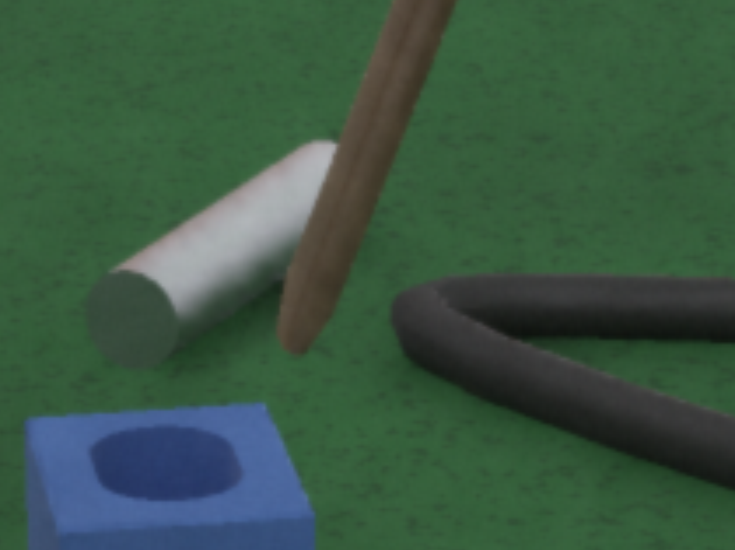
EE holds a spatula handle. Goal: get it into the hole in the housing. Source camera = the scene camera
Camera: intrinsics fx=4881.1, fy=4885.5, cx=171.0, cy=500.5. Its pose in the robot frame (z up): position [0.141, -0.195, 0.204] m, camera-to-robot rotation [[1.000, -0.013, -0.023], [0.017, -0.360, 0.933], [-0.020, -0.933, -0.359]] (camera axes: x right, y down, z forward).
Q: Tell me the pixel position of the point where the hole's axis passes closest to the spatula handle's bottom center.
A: [163, 354]
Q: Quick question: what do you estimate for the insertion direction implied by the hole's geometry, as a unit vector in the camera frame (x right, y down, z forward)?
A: [0.02, 0.93, 0.36]
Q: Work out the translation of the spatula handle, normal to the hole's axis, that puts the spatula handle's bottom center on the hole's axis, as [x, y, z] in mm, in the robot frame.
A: [-9.3, -1.9, 0.0]
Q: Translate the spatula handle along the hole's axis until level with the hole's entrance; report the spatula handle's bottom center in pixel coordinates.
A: [291, 452]
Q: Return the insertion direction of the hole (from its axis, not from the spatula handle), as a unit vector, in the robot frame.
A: [0.00, 0.00, -1.00]
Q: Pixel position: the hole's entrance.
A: [165, 462]
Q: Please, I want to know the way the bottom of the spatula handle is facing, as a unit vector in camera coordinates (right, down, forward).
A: [-0.35, 0.89, 0.29]
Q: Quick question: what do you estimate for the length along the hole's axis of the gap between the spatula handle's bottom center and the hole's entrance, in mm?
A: 9
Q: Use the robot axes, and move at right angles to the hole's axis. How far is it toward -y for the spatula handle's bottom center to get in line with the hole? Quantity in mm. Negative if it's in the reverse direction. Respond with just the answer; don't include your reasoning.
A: +2
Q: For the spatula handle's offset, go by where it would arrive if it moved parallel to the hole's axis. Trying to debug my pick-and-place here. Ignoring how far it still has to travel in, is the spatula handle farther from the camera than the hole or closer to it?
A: Farther
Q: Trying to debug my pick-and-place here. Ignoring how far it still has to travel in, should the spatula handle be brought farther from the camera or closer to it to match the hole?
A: Closer
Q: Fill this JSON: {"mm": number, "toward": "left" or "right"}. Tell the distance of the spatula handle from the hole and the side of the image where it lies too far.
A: {"mm": 9, "toward": "right"}
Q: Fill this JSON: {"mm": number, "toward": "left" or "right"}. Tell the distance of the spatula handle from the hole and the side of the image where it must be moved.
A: {"mm": 9, "toward": "left"}
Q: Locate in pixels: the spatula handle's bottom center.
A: [290, 344]
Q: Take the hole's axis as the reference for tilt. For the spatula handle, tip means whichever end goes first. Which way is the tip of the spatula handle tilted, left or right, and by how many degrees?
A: Left, 21.4 degrees
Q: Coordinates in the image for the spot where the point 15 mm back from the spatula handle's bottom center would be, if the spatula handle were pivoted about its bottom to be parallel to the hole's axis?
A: [288, 149]
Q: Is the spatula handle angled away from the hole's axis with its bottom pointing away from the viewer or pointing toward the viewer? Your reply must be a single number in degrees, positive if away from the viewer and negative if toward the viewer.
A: -3.0
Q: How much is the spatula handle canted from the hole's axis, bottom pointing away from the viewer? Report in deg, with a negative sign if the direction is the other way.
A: -3.0
